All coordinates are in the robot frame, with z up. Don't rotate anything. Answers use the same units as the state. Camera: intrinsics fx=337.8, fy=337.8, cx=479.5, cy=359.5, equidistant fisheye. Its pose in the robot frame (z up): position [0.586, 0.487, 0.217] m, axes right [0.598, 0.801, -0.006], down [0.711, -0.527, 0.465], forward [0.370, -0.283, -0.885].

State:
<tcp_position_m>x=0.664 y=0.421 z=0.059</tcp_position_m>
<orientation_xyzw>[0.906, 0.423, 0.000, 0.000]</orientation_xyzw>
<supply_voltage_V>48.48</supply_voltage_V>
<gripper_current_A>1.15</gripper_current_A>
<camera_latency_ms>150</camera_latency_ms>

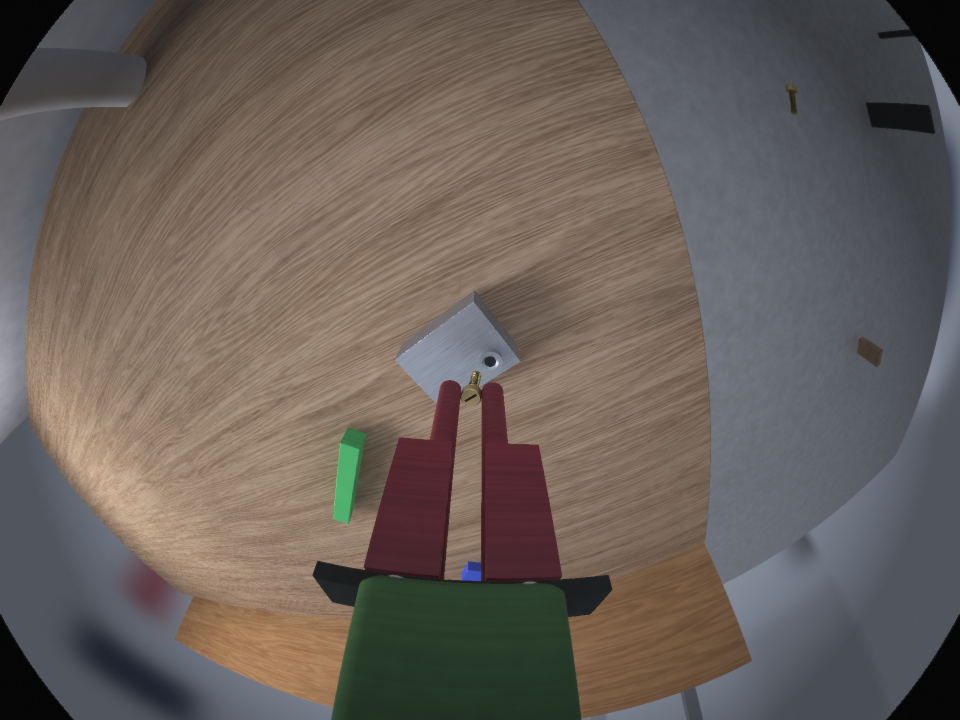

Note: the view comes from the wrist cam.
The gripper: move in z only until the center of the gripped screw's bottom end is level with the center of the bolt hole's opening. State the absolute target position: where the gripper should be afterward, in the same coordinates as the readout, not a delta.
x=0.664 y=0.421 z=0.048
